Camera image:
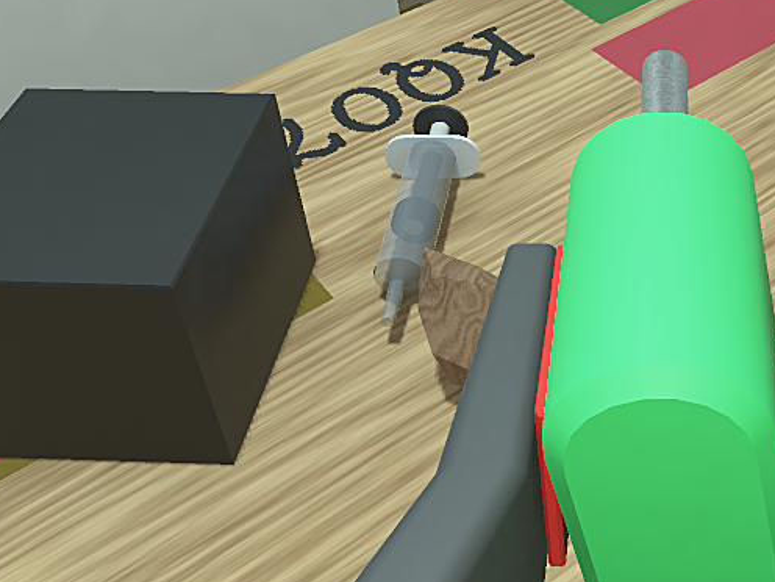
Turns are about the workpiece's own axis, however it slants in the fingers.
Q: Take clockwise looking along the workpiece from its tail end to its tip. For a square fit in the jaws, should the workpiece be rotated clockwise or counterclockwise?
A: clockwise
